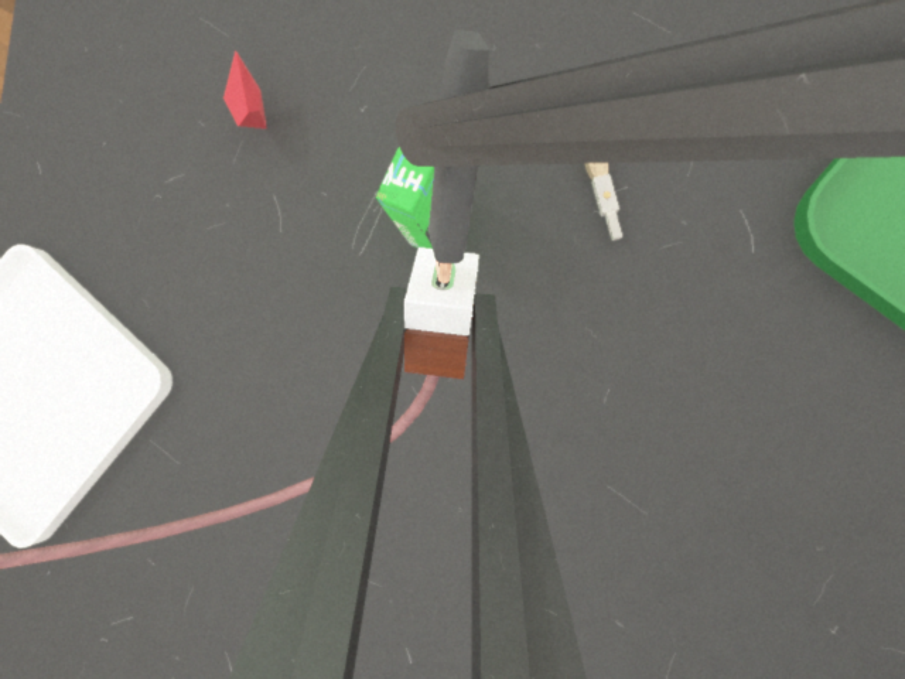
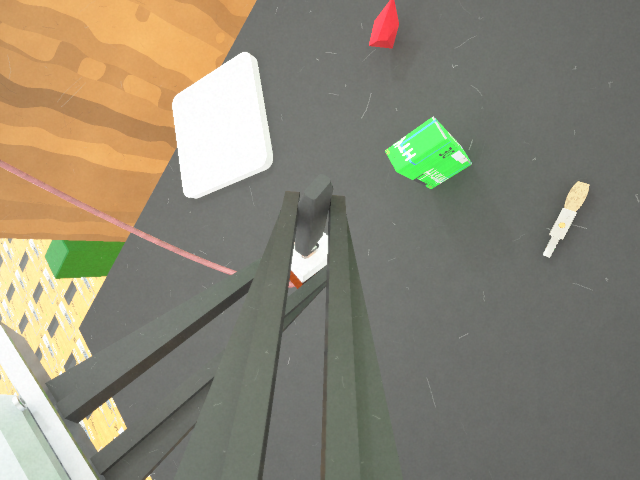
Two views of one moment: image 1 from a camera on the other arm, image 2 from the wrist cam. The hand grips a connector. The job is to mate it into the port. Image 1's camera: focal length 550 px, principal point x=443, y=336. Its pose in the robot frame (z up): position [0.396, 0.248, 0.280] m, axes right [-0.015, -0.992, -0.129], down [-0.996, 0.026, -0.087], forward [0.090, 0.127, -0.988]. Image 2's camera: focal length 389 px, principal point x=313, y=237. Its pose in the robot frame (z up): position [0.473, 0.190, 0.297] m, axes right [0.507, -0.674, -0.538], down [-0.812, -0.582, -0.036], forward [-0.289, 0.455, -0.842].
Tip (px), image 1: x=442, y=271
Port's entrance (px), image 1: x=443, y=275
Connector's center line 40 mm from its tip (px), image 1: x=465, y=86
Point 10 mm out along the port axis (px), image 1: x=446, y=238
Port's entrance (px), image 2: x=310, y=249
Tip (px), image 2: x=307, y=248
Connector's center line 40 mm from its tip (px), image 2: x=315, y=198
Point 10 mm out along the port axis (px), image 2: x=311, y=238
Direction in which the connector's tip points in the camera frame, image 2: [-0.08, 0.44, 0.90]
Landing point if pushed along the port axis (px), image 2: x=307, y=250
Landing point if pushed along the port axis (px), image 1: x=441, y=279
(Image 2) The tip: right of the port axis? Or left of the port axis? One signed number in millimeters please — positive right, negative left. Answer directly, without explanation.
-1
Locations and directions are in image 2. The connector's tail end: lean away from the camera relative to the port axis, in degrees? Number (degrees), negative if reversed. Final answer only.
-2
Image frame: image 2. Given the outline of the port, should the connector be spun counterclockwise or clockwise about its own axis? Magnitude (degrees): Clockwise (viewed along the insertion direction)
Clockwise, 15°
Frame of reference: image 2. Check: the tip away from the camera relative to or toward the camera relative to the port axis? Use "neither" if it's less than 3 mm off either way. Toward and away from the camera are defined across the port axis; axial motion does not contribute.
neither
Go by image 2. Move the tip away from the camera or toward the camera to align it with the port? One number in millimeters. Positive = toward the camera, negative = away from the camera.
-1
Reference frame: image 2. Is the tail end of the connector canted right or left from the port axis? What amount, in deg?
Right, 2°
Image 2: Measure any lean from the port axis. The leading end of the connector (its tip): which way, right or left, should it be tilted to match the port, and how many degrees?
Right, 2°
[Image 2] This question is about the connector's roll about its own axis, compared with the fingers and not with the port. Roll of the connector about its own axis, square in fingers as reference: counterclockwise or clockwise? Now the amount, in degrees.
Clockwise, 31°
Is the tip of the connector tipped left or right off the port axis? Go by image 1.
Left
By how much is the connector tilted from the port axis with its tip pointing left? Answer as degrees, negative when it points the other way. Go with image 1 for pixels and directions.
3
